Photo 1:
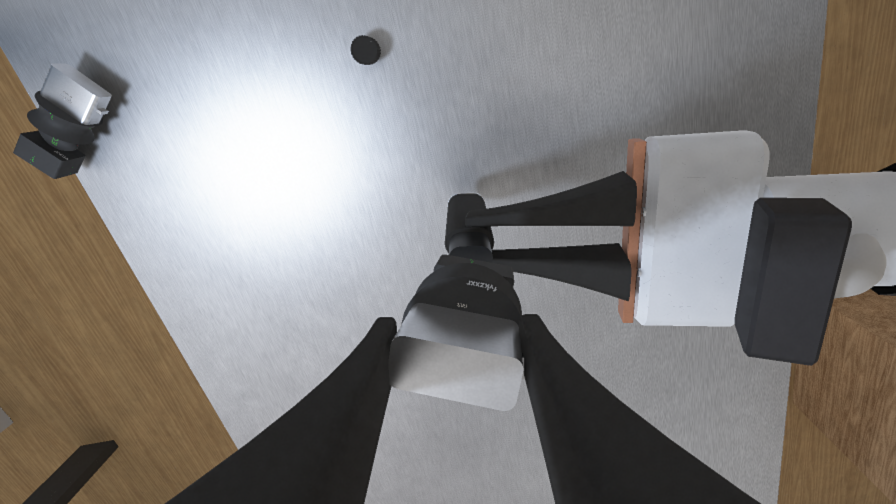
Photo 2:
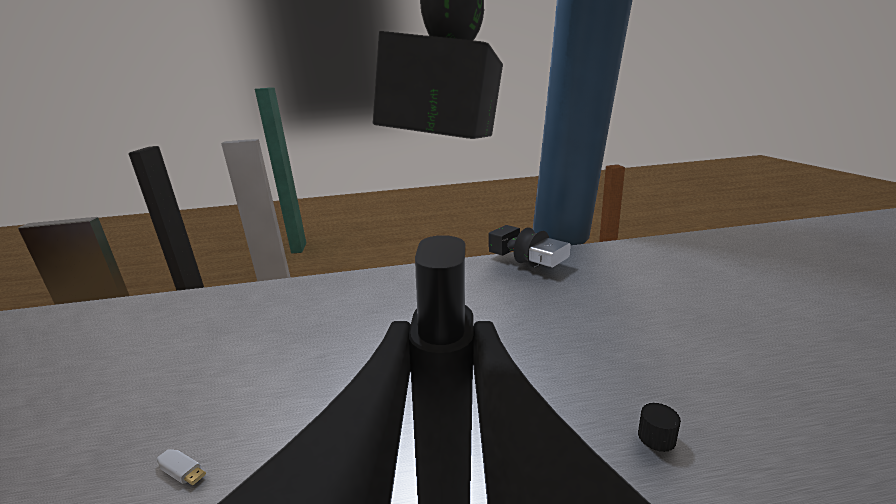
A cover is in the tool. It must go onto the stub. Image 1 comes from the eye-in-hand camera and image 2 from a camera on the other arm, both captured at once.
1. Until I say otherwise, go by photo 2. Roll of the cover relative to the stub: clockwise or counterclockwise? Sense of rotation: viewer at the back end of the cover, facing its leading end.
clockwise

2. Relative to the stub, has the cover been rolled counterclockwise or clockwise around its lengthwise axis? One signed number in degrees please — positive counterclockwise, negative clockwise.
-10

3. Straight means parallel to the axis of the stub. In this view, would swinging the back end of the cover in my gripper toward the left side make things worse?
No

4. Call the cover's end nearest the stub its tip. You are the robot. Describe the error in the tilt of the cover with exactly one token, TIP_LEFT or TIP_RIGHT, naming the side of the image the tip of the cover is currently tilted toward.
TIP_LEFT

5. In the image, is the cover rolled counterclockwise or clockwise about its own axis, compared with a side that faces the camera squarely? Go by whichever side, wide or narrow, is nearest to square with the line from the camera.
clockwise

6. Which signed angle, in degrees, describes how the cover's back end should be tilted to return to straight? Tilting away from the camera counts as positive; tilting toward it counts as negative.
-5°

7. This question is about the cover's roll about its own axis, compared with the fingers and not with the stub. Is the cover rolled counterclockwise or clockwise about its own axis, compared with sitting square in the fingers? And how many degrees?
11 degrees clockwise

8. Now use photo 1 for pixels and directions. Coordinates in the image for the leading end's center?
[472, 284]

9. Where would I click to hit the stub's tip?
[470, 258]

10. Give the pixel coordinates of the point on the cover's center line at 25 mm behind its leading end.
[468, 303]

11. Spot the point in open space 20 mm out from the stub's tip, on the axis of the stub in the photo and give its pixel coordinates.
[471, 273]

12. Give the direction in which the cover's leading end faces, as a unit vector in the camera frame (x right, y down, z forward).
[0.12, -0.23, 0.97]

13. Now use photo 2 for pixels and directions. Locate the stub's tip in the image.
[441, 250]

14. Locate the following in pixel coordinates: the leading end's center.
[439, 131]

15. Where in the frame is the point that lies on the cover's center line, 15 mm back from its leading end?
[446, 67]

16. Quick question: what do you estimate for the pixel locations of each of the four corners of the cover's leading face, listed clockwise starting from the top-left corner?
[369, 124], [414, 125], [492, 136], [473, 139]

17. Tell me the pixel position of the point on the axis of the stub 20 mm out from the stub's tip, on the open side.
[439, 181]

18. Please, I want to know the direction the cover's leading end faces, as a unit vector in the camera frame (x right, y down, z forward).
[-0.13, 0.94, 0.31]

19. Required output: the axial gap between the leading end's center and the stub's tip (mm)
32.9

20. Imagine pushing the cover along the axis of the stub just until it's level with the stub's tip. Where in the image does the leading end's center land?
[441, 250]

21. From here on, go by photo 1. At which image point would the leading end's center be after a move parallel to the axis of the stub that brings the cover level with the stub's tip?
[470, 258]
